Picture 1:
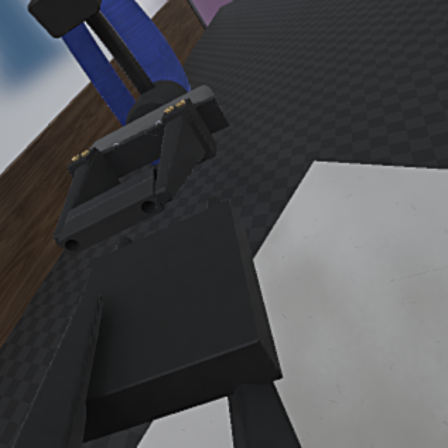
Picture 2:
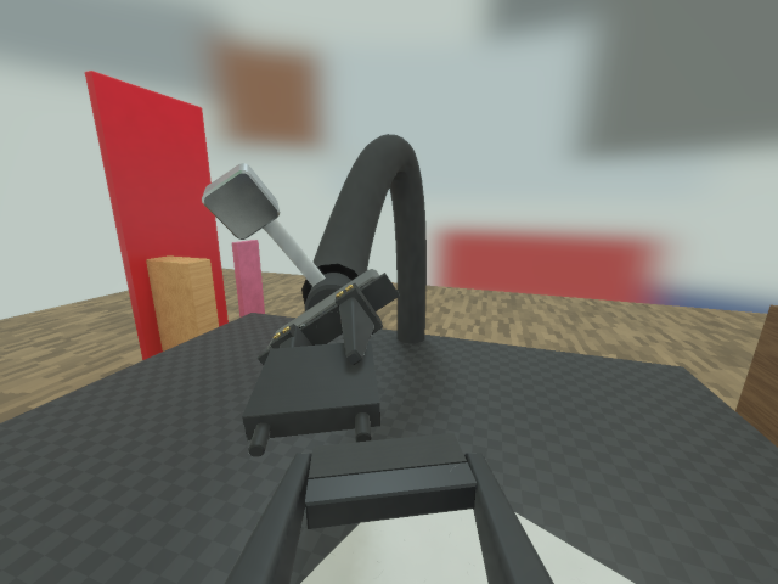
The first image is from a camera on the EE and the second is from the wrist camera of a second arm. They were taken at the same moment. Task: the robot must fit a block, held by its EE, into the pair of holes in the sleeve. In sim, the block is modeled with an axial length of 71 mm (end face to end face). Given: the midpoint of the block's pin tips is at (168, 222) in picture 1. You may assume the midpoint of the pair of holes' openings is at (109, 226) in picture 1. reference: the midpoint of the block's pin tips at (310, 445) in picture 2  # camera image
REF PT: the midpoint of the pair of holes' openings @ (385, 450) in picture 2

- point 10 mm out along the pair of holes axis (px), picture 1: (106, 242)
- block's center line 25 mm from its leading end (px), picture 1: (166, 264)
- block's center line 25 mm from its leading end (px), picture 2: (316, 404)
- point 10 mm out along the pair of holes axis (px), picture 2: (382, 433)
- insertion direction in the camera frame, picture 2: [0.12, 0.26, -0.96]
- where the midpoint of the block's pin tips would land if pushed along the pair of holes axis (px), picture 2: (307, 467)
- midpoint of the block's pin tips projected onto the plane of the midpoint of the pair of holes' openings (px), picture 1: (168, 206)
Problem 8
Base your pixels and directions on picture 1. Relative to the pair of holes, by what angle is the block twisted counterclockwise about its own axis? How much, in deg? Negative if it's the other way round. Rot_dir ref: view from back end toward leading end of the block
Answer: -1
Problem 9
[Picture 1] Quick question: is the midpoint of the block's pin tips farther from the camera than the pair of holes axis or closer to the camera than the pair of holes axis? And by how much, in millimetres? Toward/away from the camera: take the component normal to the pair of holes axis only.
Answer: 15 mm closer
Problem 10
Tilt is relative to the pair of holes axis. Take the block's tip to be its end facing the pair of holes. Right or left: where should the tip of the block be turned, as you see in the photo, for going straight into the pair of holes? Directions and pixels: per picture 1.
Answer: left
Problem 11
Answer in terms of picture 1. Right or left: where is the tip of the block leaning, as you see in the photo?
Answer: right
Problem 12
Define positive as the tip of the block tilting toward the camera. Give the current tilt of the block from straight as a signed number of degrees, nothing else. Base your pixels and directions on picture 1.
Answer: -4
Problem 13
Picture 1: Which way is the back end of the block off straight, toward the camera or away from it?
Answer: Toward the camera, by 4°.
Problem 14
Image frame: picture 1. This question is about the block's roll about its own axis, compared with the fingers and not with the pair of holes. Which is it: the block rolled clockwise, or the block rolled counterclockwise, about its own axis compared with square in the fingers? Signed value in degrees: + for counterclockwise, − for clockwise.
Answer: 30
